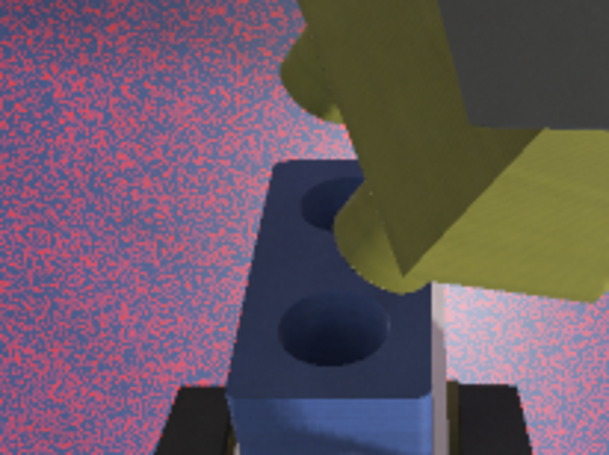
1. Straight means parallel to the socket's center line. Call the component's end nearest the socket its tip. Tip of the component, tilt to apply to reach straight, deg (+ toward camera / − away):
9°
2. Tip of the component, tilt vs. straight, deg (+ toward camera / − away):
-9°
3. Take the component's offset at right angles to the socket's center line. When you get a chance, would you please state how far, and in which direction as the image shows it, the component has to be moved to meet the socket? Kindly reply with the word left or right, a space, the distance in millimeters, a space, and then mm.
left 1.1 mm
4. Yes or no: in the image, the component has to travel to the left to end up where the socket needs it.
Yes
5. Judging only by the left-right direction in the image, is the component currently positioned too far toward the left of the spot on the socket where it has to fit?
No
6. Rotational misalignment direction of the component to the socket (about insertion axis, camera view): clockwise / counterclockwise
counterclockwise
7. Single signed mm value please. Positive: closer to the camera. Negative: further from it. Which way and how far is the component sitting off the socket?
1.7
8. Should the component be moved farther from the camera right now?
Yes
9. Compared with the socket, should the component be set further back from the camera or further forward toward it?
Further back
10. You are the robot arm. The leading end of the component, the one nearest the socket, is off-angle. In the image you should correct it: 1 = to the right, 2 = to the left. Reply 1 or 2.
1
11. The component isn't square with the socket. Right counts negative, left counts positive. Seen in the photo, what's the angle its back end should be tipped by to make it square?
33°
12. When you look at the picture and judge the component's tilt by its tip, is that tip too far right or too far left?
The tip is too far left.
